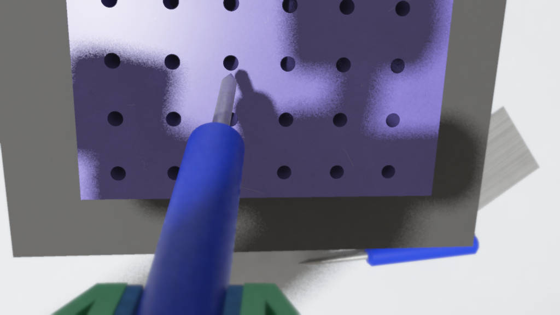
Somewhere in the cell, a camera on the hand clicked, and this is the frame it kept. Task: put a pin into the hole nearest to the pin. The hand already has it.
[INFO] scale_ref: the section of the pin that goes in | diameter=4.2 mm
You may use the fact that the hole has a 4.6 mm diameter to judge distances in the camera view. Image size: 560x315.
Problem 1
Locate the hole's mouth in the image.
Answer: [230, 62]

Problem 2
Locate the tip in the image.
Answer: [230, 74]

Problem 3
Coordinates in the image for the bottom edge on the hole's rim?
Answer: [231, 70]

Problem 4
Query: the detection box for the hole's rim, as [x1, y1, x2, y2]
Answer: [223, 55, 238, 70]

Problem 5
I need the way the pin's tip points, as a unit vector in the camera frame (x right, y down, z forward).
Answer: [0.00, -0.52, 0.85]

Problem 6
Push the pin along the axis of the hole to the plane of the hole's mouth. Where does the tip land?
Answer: [229, 69]

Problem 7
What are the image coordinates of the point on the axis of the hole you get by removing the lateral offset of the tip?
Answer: [232, 67]

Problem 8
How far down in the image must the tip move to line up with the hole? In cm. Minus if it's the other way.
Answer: -0.19

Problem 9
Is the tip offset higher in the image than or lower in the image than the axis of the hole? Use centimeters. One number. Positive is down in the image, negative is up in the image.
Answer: 0.19

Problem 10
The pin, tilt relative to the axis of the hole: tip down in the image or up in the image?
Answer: Up

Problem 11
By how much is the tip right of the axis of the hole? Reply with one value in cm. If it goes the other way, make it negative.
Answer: -0.04
